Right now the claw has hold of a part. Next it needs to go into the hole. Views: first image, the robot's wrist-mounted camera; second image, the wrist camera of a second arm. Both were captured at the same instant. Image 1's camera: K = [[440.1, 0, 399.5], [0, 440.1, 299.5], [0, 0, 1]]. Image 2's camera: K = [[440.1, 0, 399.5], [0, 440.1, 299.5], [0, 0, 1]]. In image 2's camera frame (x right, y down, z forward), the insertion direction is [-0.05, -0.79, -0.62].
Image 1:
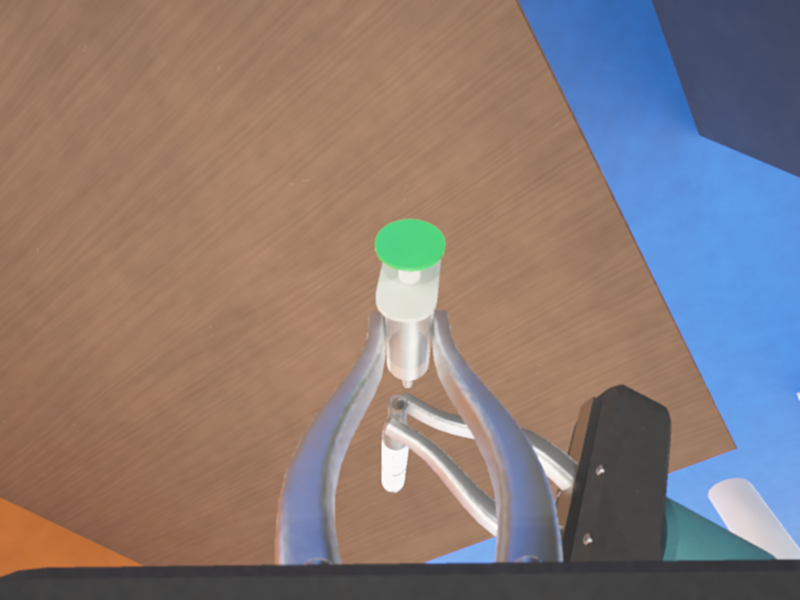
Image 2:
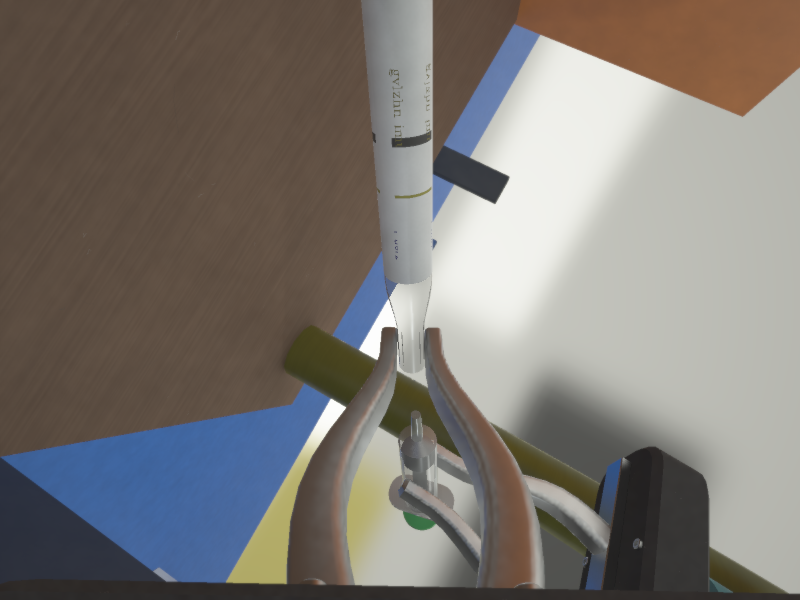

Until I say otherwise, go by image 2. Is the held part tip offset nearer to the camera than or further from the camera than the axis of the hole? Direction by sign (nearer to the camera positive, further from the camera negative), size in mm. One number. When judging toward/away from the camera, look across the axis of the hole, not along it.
4
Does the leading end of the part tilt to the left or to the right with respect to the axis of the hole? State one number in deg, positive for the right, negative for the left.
-1
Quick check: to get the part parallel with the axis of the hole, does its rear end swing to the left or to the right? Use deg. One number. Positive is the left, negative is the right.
1
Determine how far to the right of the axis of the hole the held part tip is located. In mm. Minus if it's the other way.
1
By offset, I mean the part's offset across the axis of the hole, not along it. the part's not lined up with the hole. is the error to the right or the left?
to the right
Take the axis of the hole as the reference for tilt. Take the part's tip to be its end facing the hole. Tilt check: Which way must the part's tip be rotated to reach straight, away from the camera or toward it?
The tip must be rotated 2° away from the camera.
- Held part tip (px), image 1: x=407, y=383
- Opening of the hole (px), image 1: x=397, y=403
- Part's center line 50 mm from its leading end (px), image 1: x=408, y=319
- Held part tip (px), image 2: x=415, y=414
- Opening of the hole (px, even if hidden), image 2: x=411, y=363
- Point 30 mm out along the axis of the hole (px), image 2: x=413, y=411
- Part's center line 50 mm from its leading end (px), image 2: x=419, y=474
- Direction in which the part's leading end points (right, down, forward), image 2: [-0.06, -0.76, -0.64]
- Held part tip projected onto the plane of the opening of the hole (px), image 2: x=414, y=372
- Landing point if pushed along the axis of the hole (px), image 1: x=405, y=408
